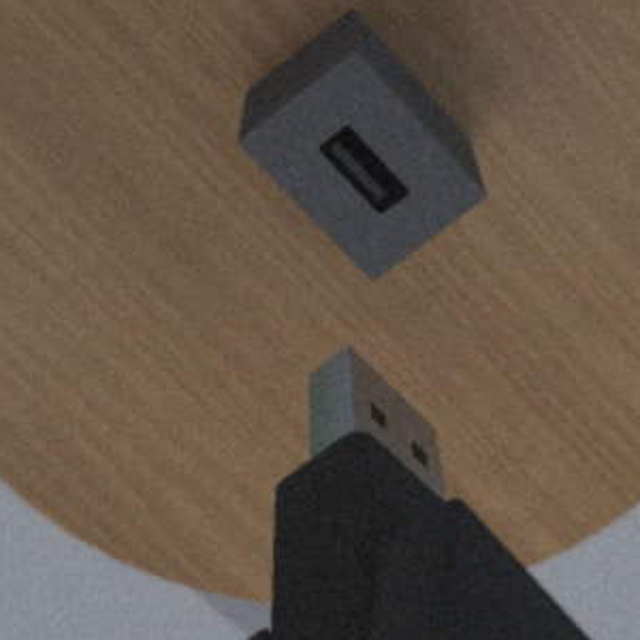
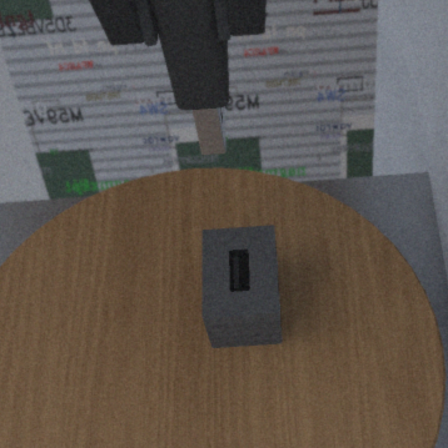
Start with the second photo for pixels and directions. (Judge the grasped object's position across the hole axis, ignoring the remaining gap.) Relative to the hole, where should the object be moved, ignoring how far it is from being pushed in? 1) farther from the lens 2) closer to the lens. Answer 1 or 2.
2
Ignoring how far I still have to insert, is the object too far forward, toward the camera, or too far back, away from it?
It's too far back.
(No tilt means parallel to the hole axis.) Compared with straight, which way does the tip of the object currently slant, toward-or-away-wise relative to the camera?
Away from the camera
